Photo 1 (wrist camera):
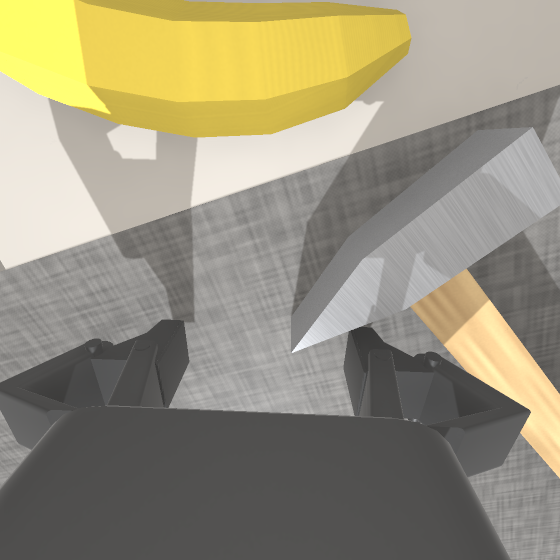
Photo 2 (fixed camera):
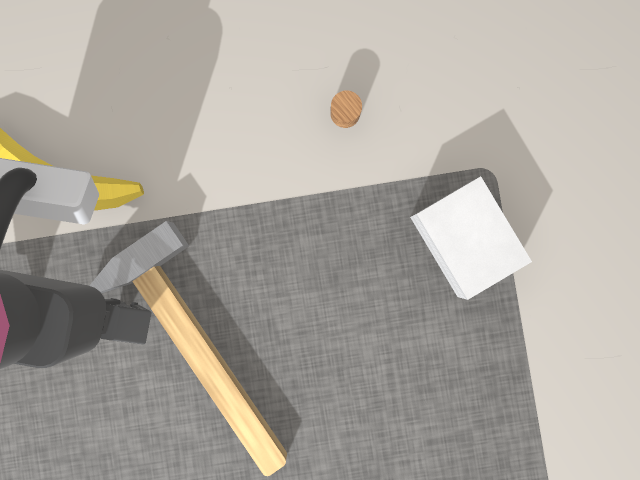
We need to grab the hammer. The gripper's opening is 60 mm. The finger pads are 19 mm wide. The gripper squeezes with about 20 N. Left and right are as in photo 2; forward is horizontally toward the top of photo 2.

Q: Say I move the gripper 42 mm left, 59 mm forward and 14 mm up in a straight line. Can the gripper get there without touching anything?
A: No
